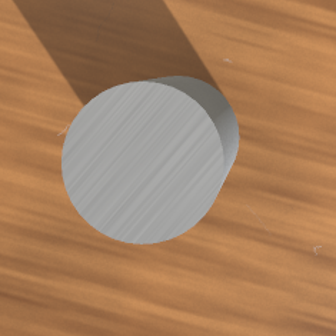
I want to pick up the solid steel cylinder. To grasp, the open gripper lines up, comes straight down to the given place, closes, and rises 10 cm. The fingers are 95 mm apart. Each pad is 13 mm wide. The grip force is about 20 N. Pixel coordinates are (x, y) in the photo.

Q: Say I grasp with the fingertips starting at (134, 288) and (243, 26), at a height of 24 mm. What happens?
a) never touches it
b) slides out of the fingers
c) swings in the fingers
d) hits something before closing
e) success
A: e
